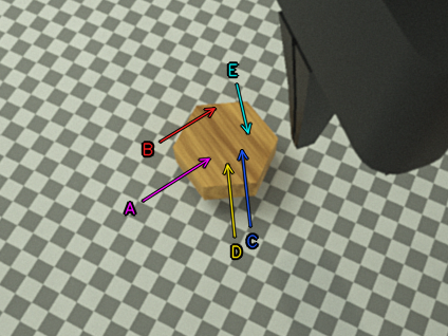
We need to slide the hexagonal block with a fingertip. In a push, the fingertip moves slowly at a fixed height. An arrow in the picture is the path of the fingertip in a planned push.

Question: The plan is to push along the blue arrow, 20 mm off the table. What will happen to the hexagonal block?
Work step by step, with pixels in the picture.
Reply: The push goes from (250, 226) to (242, 150).
In the picture, it goes mostly up.
The center of mass is at (225, 150).
The push's line passes right of the center of mass.
Pushing up, right of the center of mass, turns it counterclockwise.
Answer: It slides, and turns counterclockwise by about 20° (seen from above).
